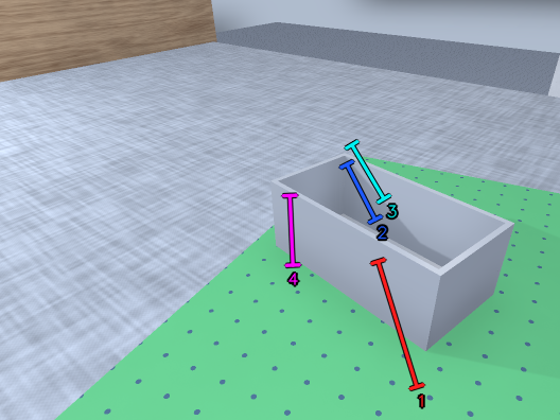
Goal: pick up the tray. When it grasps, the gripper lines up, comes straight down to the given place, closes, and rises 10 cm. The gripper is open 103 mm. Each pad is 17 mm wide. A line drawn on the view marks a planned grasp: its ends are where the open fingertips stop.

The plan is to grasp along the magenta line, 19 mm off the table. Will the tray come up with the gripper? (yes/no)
no
